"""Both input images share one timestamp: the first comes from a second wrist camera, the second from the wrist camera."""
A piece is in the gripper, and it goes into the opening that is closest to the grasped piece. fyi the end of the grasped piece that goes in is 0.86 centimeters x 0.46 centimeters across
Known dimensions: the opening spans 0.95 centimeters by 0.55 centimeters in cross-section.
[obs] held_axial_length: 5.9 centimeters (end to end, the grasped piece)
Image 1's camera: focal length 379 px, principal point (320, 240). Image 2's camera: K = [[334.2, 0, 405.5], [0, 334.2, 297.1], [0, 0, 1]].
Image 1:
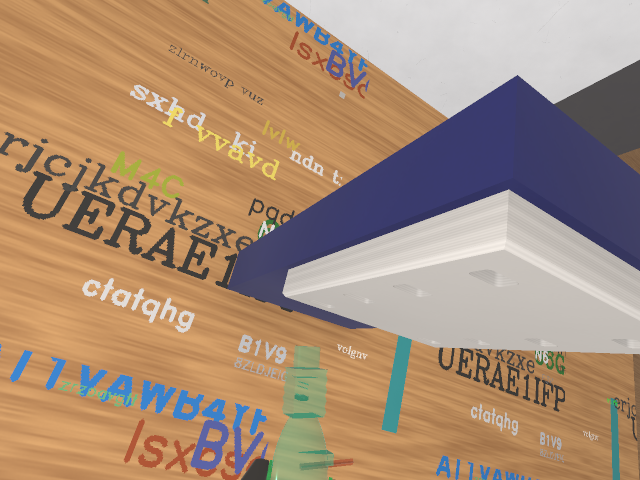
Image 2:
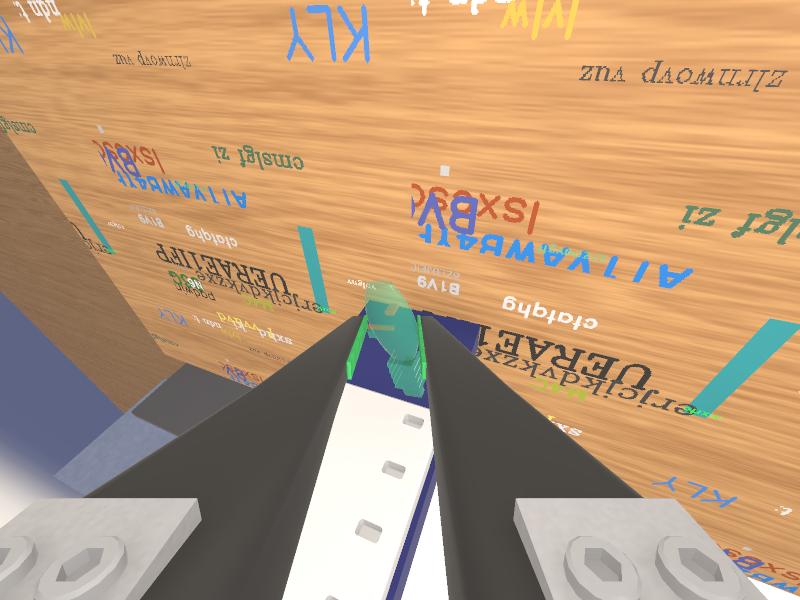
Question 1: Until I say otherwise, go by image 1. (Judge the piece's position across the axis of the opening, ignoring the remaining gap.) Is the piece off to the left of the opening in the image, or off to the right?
It's off to the left.
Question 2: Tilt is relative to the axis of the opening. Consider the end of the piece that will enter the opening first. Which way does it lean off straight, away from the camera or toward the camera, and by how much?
Toward the camera, 6°
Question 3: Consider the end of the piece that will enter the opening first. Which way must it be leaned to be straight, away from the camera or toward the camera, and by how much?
Away from the camera, 6°
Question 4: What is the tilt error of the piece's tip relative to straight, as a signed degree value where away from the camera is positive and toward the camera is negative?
-6°
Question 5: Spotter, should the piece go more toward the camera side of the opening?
Yes
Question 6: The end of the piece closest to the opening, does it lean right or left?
It leans left.
